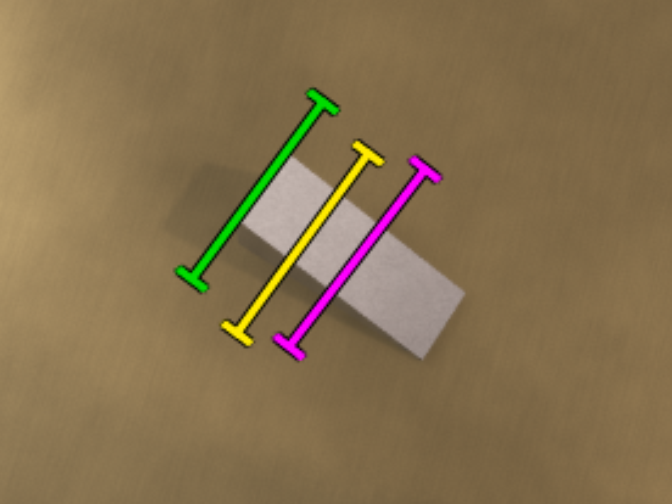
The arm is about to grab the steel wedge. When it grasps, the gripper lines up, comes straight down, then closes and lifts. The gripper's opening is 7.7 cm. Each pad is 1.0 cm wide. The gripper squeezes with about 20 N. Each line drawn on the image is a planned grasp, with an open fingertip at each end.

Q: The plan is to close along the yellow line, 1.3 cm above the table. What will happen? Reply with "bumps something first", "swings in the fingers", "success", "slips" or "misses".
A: success
